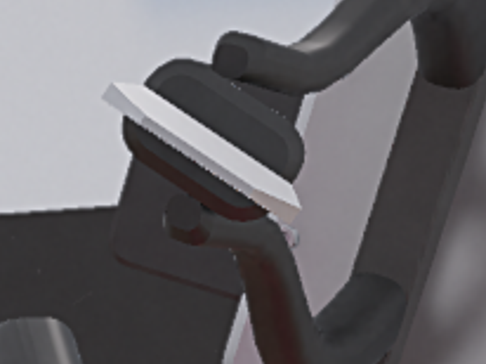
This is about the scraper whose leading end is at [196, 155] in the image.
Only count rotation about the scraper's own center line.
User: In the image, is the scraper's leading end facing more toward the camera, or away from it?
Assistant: Toward
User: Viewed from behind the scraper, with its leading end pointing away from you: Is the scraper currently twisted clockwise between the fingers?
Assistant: No
